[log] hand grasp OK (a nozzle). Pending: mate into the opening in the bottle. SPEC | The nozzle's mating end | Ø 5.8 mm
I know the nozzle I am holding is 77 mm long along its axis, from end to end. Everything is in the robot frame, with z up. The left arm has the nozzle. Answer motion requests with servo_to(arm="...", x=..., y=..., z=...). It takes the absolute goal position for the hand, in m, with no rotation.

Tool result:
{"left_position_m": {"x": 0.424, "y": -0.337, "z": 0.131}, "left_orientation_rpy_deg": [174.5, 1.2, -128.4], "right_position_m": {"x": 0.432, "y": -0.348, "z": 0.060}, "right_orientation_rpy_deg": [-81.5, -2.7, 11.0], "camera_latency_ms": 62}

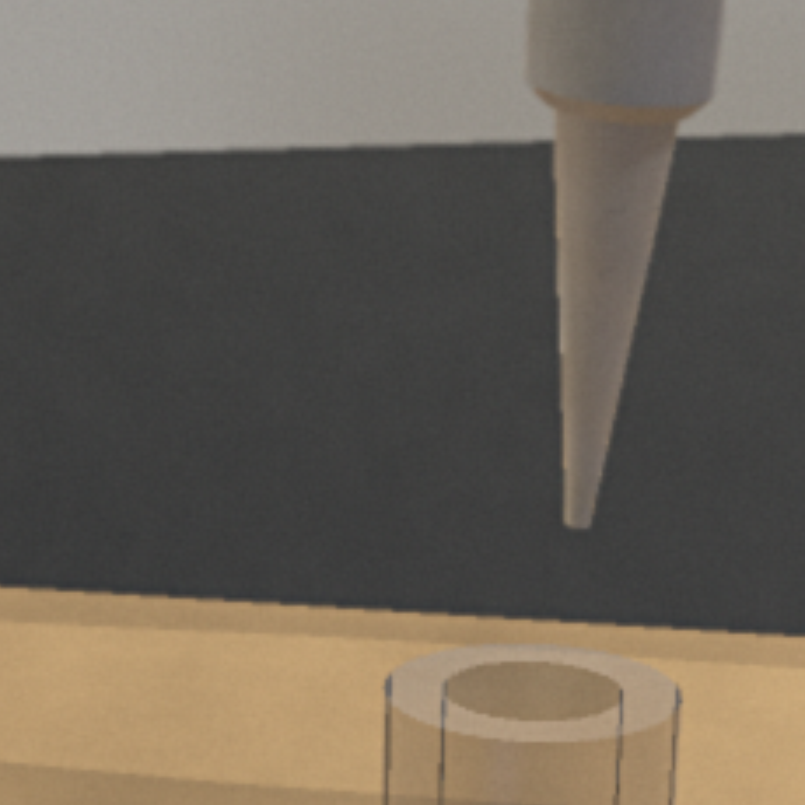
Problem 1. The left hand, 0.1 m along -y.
servo_to(arm="left", x=0.424, y=-0.437, z=0.131)

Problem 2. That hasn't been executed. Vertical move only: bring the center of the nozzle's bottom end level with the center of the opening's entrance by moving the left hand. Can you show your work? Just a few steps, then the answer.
Now at {"x": 0.424, "y": -0.337, "z": 0.131}
Move by {"x": 0.000, "y": 0.000, "z": -0.009}
x: 0.424 + 0.000 = 0.424
y: -0.337 + 0.000 = -0.337
z: 0.131 - 0.009 = 0.122
So: servo_to(arm="left", x=0.424, y=-0.337, z=0.122)
